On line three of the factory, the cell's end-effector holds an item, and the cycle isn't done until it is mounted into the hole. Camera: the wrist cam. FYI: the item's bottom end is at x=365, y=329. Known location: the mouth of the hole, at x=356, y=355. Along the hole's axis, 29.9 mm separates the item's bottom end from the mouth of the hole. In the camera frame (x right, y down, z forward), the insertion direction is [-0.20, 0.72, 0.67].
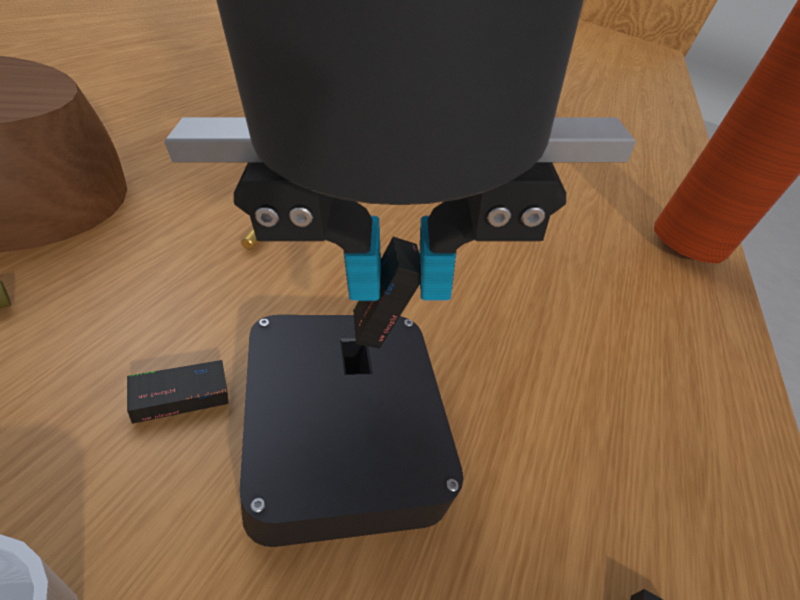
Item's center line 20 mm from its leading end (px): x=390, y=287
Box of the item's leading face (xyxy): [353, 310, 379, 349]
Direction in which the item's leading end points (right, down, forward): [-0.43, 0.70, 0.57]
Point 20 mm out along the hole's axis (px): x=363, y=322
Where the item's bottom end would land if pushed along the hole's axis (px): x=354, y=381

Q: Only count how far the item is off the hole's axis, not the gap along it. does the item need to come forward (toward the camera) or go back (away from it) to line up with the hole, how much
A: back, 12.8 mm

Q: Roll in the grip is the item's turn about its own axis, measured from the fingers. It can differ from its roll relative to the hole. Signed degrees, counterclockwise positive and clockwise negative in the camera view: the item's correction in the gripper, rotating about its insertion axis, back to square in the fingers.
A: -8°

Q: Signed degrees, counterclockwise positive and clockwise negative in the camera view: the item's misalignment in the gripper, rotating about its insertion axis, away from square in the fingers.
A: 8°

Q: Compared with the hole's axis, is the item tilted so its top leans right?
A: Yes

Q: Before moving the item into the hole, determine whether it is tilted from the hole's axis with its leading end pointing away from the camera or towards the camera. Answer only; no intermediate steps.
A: Towards

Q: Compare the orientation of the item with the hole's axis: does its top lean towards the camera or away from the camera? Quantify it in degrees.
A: 5° away
